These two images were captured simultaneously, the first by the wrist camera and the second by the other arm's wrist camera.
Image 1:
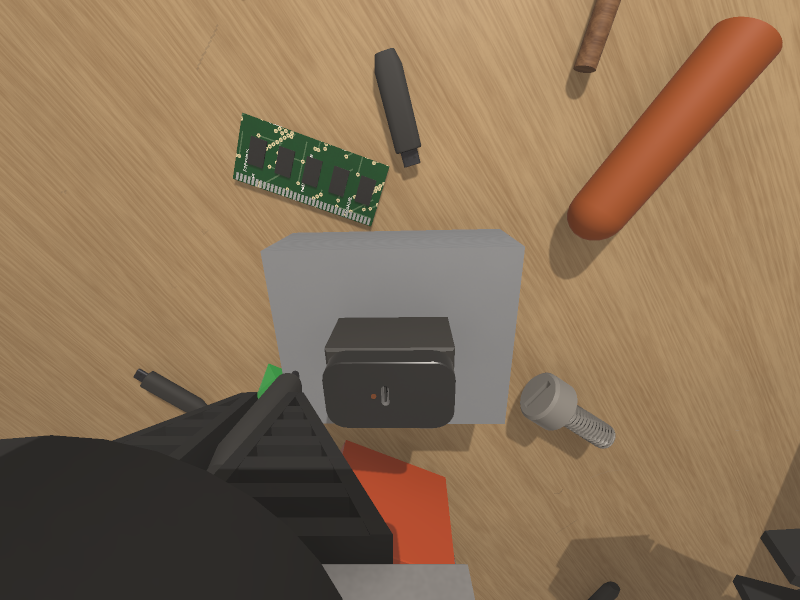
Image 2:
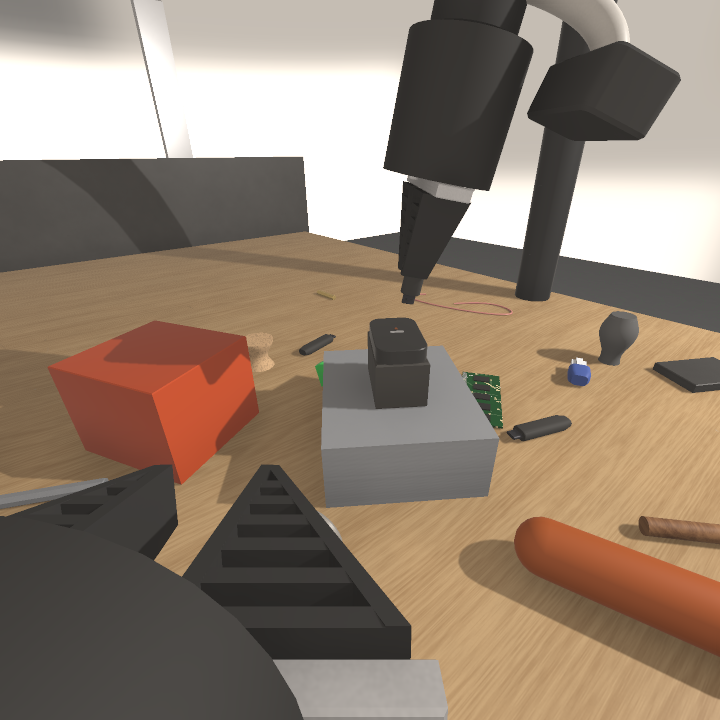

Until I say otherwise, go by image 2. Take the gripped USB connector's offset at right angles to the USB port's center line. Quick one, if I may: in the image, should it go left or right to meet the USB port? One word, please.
left
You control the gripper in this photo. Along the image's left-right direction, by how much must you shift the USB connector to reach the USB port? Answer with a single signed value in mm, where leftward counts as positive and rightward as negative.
+5.8 mm
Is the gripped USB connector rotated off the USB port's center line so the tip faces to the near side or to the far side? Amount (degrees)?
0°
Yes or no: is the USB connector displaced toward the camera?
No
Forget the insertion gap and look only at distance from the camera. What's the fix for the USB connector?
Move it toward the camera.
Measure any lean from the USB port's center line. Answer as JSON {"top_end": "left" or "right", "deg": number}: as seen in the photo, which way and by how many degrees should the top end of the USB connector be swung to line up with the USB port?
{"top_end": "left", "deg": 11}
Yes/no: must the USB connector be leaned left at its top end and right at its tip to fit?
yes
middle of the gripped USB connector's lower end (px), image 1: [296, 381]
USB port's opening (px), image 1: [385, 396]
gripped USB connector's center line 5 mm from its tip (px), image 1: [291, 388]
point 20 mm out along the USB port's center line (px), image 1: [380, 436]
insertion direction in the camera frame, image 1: [0.03, -0.37, 0.93]
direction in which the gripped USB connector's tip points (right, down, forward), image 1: [0.00, -0.18, 0.98]
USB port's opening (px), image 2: [397, 331]
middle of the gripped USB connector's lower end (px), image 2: [407, 303]
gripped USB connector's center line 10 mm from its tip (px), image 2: [411, 289]
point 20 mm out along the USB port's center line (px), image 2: [398, 299]
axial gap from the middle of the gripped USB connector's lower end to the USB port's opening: 7.1 mm
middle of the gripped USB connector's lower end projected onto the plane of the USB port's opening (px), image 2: [406, 313]
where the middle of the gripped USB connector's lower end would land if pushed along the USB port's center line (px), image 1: [302, 370]
